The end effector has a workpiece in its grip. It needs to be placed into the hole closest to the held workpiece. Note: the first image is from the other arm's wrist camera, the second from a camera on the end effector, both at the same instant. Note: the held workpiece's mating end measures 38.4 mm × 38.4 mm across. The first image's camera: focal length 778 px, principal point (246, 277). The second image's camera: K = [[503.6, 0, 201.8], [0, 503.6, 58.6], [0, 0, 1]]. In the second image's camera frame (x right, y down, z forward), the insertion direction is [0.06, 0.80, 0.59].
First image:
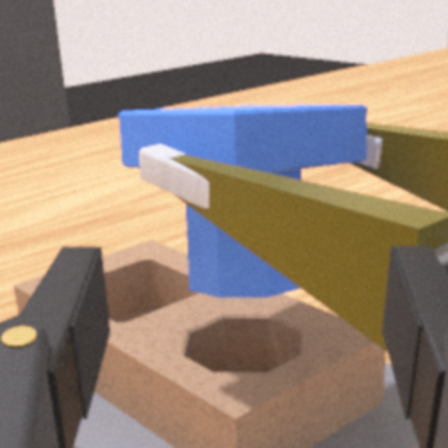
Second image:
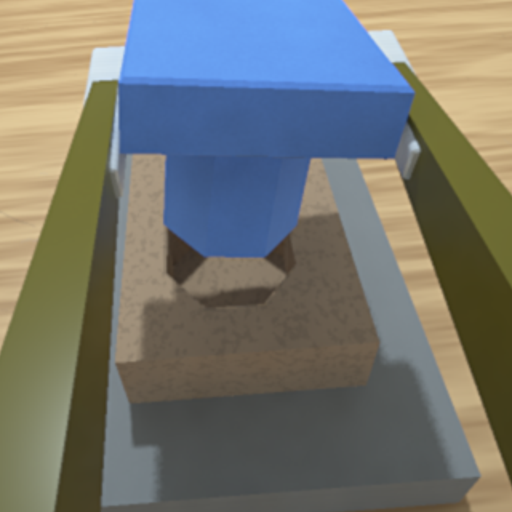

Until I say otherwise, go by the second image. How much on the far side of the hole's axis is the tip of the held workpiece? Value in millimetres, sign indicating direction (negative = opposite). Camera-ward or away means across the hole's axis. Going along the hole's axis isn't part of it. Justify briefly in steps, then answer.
The second image: tip at (227, 204), hole at (228, 243)
The first image: tip at (246, 283), hole at (243, 341)
Let g be the gap along the axis, d the offset away from the second image's camera, and s the offset to the right in the second image
s ≈ 0.2 mm
In the second image it looks 10.8 mm out along the axis: 0.55 g + 0.83 d = 10.8
In the first image it looks 20.1 mm out along the axis: 0.88 g + 0.38 d + 0.3 s = 20.1
Solving: g = 24.0 mm, d = -2.9 mm
Answer: -2.9
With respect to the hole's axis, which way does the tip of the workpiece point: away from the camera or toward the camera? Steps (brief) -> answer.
If it were straight, the workpiece would be seen about 38° from end-on
It's seen about 46° from end-on
Its tail end leans 46 - 38 = 8° away from the camera, so its tip points toward the camera
Answer: toward
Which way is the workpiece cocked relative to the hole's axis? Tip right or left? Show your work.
Tip at (227, 204)
50 mm back along its center line: (246, 57)
If it were straight, that would be at (222, 72)
The difference has a component of 24.8 px right
At about 4.06 px/mm, that's 24.8 / 4.06 = 6.1 mm
Its tail end leans asin(6.1 / 50) = 7° that way, so its tip points left
Answer: left
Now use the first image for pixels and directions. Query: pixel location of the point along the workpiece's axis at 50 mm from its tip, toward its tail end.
(242, 138)
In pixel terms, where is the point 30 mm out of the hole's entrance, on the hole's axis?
(240, 265)
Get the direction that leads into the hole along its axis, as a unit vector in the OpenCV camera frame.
[0.03, 0.91, 0.41]
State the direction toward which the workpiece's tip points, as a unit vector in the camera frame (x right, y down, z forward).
[0.03, 0.97, 0.23]
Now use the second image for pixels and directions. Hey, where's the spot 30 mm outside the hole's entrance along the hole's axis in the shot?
(226, 183)
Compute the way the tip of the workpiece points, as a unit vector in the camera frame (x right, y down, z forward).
[-0.07, 0.88, 0.47]
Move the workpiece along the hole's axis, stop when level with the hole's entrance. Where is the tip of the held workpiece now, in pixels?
(229, 251)
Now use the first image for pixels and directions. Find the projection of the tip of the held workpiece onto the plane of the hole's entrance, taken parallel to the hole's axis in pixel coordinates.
(249, 344)
